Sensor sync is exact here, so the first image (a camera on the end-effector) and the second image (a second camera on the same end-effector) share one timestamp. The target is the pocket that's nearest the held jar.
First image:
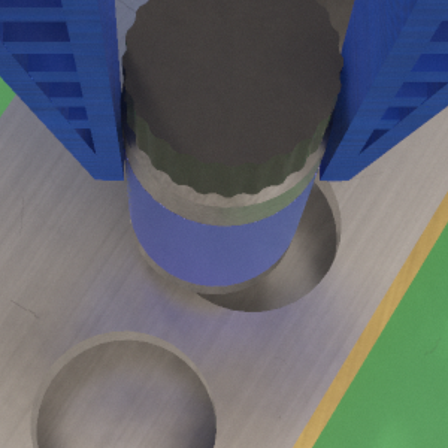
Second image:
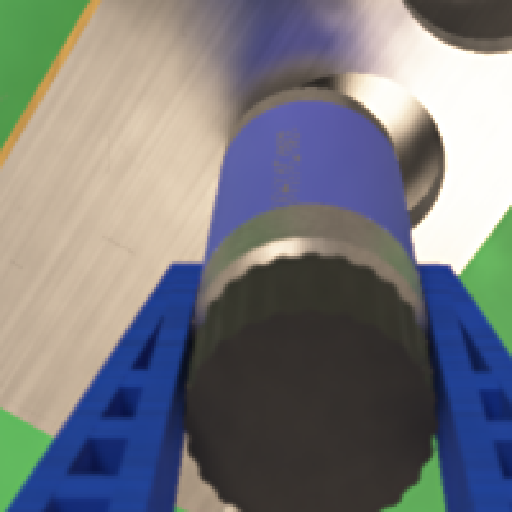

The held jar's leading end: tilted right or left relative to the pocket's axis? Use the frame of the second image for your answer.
left
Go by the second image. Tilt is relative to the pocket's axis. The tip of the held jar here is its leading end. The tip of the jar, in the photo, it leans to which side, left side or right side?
left
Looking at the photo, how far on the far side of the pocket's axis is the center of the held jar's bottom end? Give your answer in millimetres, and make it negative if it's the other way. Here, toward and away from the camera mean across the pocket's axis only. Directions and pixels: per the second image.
0
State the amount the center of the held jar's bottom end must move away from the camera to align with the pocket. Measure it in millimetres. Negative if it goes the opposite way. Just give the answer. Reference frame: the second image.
0
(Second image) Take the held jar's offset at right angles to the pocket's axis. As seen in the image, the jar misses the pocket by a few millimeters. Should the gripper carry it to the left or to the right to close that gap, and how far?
To the right, 6 mm
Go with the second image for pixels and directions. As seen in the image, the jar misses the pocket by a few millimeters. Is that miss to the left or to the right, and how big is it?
To the left, 6 mm
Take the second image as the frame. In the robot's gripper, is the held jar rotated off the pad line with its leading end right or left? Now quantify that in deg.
0 degrees
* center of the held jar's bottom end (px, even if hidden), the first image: (212, 216)
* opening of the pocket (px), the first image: (250, 223)
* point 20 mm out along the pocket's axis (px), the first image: (255, 187)
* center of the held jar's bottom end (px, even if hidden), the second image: (310, 166)
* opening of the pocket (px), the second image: (351, 164)
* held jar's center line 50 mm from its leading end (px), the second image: (310, 341)
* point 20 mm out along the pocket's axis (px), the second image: (351, 220)
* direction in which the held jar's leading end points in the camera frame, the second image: [0.02, -0.28, 0.96]
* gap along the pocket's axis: 2 mm
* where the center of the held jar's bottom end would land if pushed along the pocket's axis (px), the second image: (310, 160)
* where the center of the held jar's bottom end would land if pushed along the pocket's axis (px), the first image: (212, 220)
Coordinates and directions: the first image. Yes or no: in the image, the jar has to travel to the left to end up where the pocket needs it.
No
